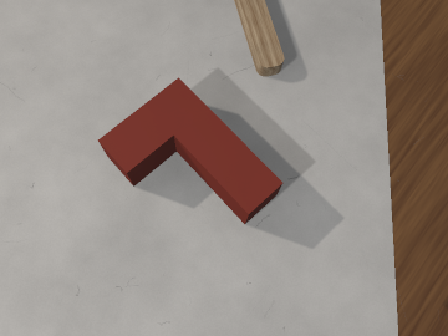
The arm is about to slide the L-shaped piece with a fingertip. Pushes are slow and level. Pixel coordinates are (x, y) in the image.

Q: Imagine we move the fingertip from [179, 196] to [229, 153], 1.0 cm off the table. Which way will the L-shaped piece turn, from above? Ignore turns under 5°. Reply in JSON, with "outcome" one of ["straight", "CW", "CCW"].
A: {"outcome": "CCW"}
